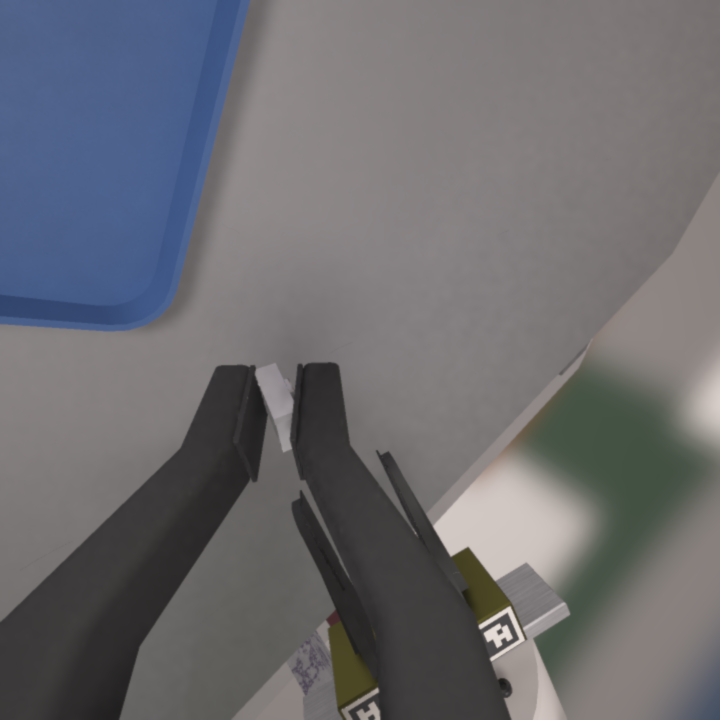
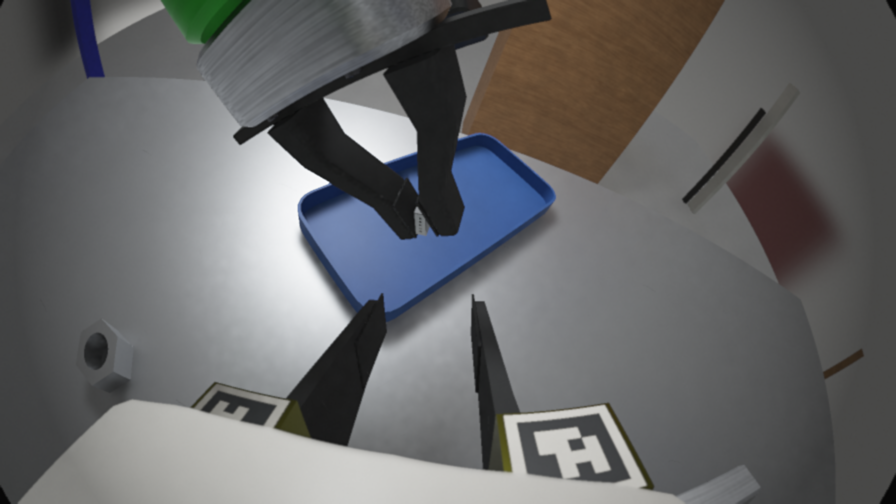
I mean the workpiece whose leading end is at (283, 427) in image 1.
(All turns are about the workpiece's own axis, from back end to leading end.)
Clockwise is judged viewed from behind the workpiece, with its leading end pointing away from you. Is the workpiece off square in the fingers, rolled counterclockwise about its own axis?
yes

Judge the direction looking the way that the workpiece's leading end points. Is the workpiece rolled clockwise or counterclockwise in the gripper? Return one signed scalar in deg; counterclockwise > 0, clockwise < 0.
+25
